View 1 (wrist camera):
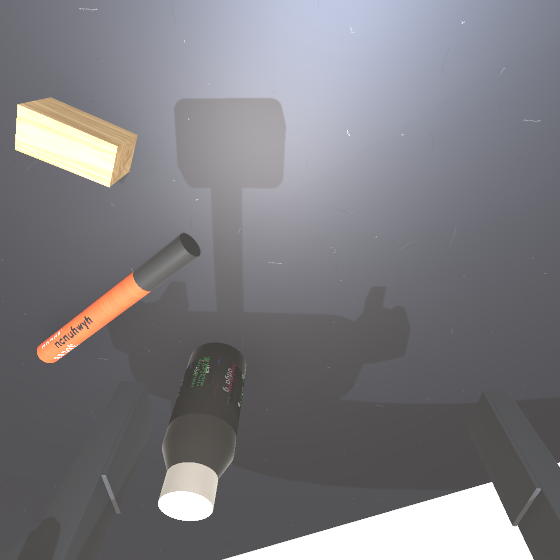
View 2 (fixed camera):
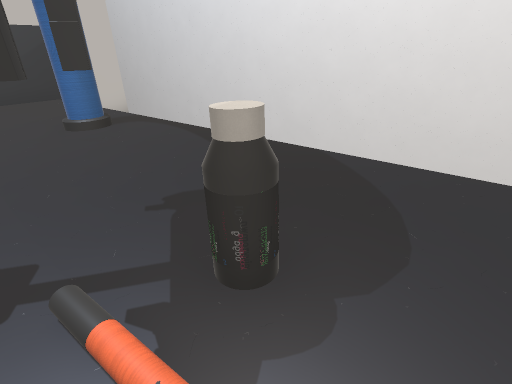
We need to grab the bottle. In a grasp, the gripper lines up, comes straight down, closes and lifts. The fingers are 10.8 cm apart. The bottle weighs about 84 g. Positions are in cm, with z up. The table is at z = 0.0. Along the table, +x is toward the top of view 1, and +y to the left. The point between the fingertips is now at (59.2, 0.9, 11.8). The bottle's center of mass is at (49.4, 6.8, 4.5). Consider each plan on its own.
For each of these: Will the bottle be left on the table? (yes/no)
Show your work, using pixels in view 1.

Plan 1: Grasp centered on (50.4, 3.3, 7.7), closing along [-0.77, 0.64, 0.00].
Open fingertips: (202, 493) and (325, 402)
Their height above the table: 7.7 cm
Way in: clear.
The fingers overlap it by 2.5 cm from their tips.
They only catch its edge, so the first finger pushes it aside.
Answer: yes

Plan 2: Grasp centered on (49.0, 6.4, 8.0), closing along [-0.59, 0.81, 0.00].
Open fingertips: (136, 500) and (279, 437)
Their height above the table: 8.0 cm
Way in: clear.
The fingers overlap it by 2.1 cm from their tips.
Width at the pads: 3.1 cm
Once gripped, the pads press on it about 25° from head-on.
Weight: about 84 g
Center of mass: (206, 414), 0.6 cm horizontally from the middle of where it's gripped
The pads can hold that.
Answer: no
